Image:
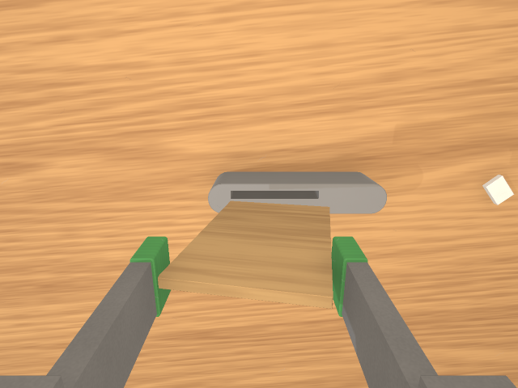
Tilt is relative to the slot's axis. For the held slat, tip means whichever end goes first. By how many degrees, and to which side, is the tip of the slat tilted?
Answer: 11° to the right
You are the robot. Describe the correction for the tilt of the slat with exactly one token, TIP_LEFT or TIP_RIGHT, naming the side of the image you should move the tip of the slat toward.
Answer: TIP_LEFT
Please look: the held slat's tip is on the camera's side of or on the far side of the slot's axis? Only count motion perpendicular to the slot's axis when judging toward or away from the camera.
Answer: camera's side
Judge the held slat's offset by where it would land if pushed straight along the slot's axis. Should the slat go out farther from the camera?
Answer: Yes
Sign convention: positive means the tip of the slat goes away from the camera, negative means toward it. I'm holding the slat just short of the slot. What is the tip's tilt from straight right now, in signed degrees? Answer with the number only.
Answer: 2
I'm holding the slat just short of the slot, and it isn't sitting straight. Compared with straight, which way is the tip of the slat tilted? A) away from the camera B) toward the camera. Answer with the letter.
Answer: A
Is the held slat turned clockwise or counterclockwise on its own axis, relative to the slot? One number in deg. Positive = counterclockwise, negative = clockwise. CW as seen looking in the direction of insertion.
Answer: 0
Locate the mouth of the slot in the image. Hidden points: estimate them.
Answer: (274, 194)
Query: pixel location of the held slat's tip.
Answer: (278, 207)
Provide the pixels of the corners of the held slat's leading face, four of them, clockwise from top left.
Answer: (230, 200), (329, 206), (329, 213), (230, 207)
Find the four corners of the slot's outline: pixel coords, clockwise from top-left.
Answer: (230, 190), (319, 190), (318, 199), (230, 199)
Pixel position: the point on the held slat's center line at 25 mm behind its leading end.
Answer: (272, 220)
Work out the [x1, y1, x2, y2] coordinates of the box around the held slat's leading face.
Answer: [230, 200, 329, 213]
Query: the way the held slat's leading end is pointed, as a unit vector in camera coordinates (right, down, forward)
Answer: [0.20, -0.27, 0.94]
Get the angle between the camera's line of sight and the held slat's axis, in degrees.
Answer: 20
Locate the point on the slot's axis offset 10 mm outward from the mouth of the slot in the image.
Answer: (275, 198)
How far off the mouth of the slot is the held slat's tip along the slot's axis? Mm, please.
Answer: Hard to tell from this far: probably 14 to 40 mm. A closer look would settle it.
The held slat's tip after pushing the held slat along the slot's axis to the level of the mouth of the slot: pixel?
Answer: (275, 192)
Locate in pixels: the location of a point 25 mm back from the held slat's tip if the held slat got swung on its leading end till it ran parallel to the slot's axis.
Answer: (281, 220)
